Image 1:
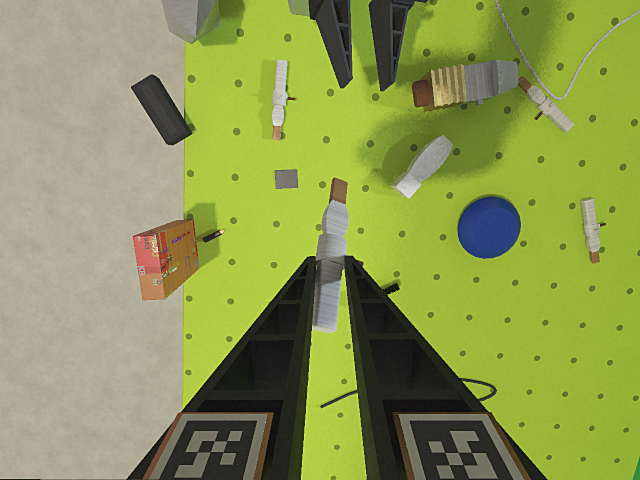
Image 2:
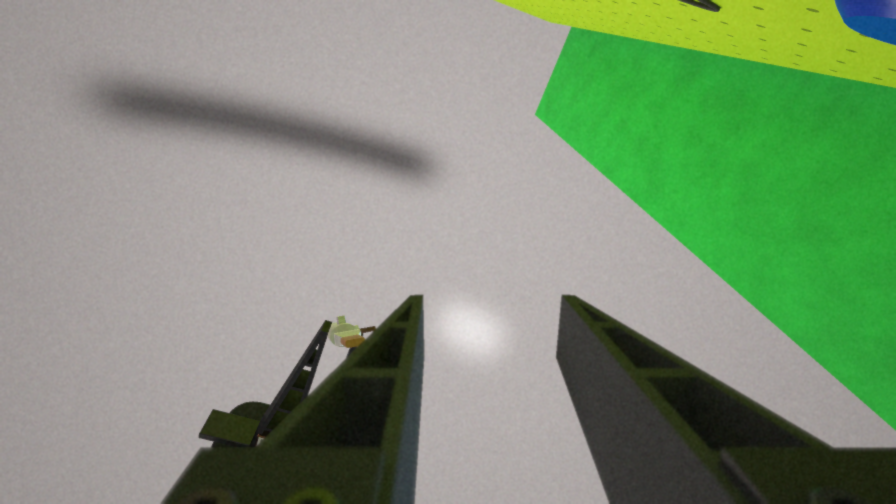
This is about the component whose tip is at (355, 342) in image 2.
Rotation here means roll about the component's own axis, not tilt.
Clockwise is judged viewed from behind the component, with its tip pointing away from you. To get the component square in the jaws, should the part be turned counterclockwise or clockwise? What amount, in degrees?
26.2° counterclockwise
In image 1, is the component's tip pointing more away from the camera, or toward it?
Away
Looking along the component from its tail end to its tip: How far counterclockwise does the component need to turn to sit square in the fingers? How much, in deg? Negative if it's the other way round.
26.2
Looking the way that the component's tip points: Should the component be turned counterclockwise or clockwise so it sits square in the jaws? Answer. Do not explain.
Counterclockwise
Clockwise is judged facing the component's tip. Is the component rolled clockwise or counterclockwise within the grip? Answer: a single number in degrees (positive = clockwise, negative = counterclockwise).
-26.2
